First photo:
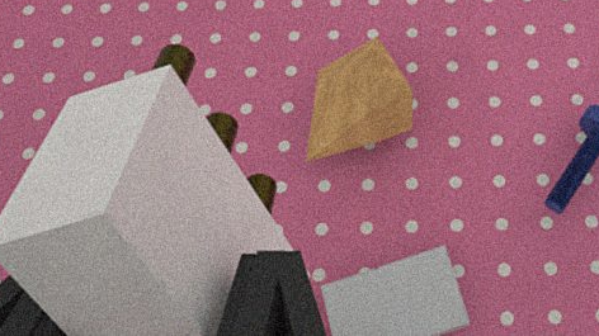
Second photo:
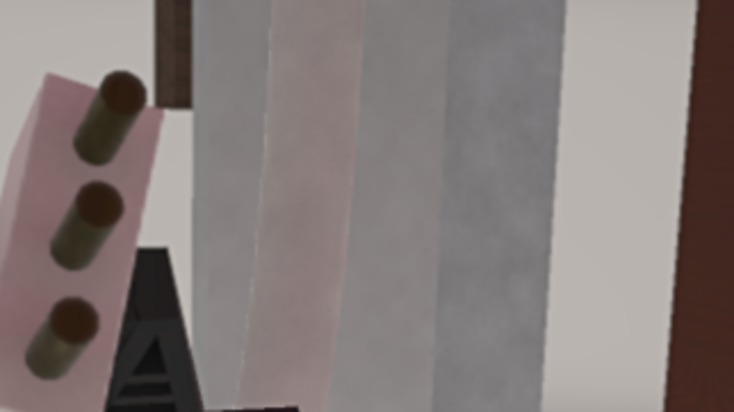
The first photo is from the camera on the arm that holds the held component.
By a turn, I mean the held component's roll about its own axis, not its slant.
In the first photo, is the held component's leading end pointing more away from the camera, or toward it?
Away
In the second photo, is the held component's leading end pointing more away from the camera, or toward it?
Toward
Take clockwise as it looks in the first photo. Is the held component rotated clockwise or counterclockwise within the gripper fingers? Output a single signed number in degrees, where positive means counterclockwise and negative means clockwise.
18
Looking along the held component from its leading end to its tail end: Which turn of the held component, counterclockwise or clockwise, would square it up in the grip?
Counterclockwise
